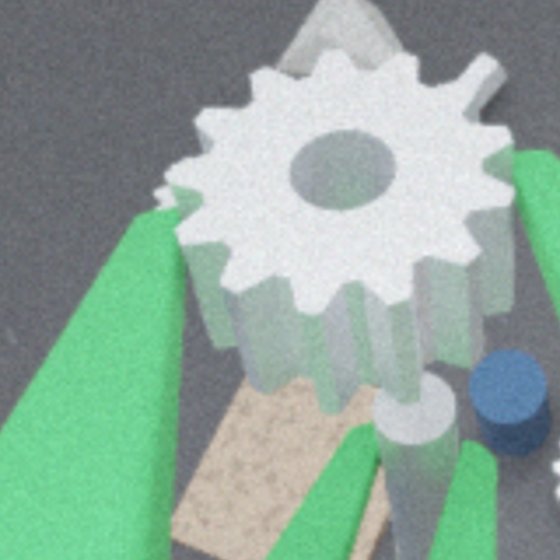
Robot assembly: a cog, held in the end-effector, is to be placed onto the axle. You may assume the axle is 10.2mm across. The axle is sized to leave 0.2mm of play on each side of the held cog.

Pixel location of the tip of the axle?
(414, 407)
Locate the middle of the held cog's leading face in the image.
(359, 276)
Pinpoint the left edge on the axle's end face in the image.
(373, 413)
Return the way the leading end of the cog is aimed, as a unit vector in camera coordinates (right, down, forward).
[0.02, 0.67, 0.74]
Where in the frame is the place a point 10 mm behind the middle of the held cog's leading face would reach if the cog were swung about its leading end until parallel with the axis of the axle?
(350, 218)
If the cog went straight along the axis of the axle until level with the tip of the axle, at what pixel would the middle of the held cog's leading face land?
(379, 402)
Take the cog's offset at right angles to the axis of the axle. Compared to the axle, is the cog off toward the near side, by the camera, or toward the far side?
Toward the far side, 1 mm.
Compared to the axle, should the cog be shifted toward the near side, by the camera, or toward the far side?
Toward the near side, 1 mm.
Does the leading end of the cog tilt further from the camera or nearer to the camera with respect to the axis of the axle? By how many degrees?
0°
